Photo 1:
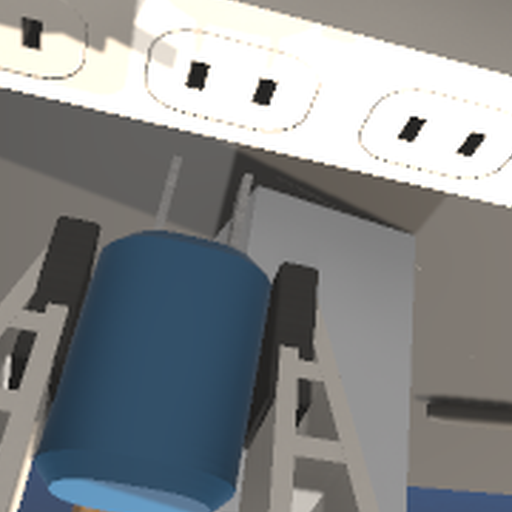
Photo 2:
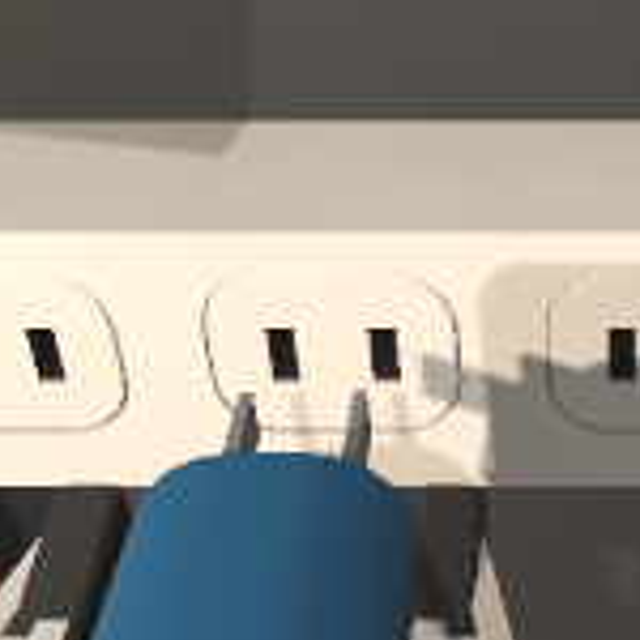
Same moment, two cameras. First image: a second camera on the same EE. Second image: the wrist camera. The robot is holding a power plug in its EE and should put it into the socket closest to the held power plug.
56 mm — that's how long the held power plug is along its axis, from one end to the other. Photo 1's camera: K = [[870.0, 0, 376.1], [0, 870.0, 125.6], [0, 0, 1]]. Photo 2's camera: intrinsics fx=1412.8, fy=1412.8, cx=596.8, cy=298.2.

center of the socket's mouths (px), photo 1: (231, 84)
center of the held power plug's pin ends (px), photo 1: (211, 172)
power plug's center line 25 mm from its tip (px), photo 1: (179, 300)
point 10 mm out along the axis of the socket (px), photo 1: (222, 127)
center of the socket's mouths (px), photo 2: (333, 355)
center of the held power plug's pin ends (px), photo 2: (306, 411)
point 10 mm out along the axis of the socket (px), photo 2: (321, 405)
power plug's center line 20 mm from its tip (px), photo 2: (280, 535)
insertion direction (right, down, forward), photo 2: [0.00, -0.56, 0.83]
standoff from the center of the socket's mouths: 1.70 cm
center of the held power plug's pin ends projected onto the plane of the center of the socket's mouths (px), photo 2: (330, 324)
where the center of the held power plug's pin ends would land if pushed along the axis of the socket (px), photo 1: (226, 98)

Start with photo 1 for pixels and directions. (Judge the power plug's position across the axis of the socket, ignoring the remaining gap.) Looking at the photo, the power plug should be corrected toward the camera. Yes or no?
Yes

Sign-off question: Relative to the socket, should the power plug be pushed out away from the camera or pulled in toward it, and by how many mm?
In toward the camera, 4.7 mm

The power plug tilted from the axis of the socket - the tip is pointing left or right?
right

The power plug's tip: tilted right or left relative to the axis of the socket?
right

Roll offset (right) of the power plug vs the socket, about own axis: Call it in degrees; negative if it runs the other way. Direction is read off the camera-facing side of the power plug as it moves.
0

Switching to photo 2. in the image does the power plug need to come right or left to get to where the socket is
right
